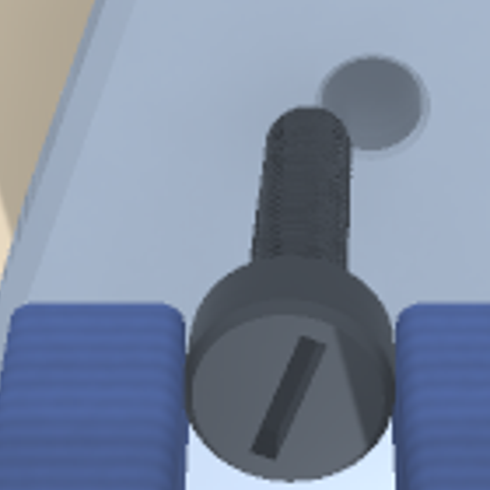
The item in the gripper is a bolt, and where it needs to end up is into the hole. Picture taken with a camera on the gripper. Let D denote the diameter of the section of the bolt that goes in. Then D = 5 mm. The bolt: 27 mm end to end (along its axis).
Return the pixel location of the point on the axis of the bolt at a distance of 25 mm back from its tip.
x=289, y=375
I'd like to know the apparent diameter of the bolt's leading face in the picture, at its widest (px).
84 px
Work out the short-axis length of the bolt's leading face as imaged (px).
75 px
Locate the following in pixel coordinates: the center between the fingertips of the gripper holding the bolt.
x=290, y=366
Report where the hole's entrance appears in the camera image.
x=372, y=108
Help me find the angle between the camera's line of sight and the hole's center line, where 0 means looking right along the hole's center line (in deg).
25°
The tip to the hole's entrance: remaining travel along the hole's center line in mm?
2.3 mm
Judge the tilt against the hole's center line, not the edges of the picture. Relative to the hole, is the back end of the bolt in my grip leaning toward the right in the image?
No
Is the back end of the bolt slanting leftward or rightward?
It slants leftward.
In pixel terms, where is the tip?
x=308, y=143
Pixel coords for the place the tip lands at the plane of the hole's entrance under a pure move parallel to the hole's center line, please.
x=308, y=126
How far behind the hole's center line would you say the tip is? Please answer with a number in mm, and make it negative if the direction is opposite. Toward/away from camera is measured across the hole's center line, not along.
+0.9
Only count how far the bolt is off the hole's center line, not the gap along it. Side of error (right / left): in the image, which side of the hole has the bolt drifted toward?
Left
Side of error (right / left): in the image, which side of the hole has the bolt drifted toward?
Left
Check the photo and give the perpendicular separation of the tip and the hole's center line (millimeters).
3.9 mm
